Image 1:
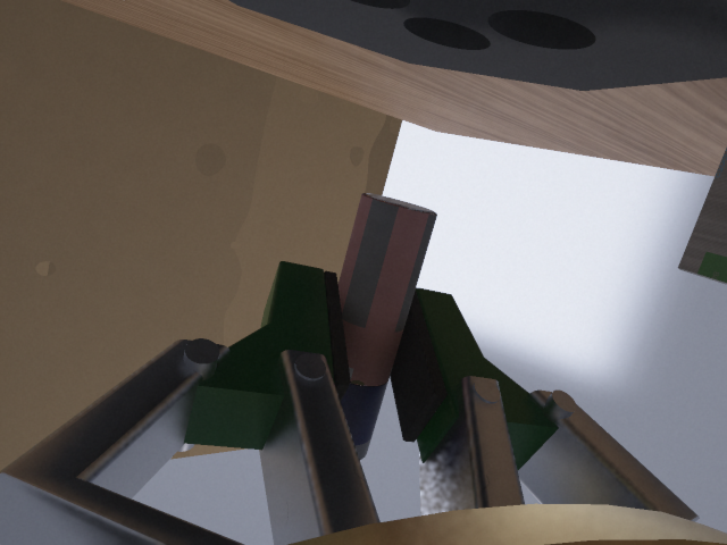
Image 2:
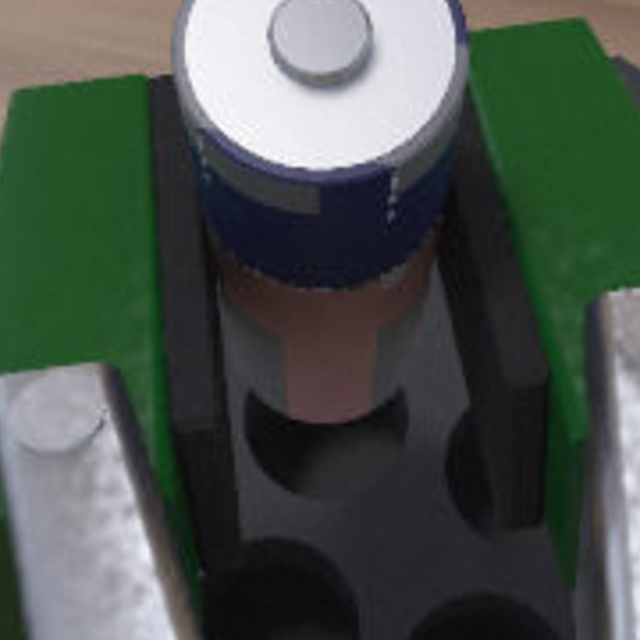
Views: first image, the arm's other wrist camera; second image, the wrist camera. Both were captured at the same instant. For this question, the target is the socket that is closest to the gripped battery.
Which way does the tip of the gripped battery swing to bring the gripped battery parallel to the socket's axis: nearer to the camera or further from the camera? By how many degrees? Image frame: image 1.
0 degrees
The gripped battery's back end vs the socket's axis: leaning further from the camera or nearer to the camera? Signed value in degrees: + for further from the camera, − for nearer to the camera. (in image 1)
0
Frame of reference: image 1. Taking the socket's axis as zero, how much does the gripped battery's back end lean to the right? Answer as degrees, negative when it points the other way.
0
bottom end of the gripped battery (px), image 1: [400, 202]
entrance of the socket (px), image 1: [446, 34]
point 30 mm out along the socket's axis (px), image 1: [398, 205]
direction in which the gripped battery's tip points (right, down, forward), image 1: [0.25, -0.94, -0.21]
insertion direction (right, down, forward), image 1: [0.25, -0.94, -0.21]
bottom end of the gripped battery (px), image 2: [324, 329]
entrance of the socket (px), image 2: [325, 415]
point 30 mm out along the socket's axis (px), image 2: [324, 325]
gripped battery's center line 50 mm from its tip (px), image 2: [320, 42]
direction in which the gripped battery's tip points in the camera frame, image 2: [0.01, 0.44, 0.90]
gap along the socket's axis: 29.3 mm
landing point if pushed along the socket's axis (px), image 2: [325, 416]
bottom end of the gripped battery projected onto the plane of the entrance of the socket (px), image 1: [446, 34]
